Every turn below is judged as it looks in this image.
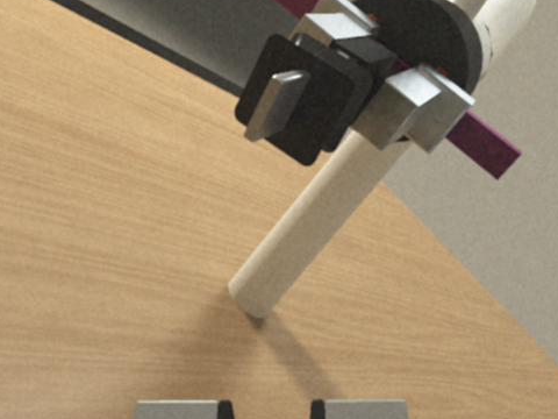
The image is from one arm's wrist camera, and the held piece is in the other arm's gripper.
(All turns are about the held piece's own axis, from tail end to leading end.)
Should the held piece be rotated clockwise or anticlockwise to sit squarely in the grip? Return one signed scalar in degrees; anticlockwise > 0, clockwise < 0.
-8

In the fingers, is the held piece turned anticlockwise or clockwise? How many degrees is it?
8 degrees anticlockwise

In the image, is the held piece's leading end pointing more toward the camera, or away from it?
Toward
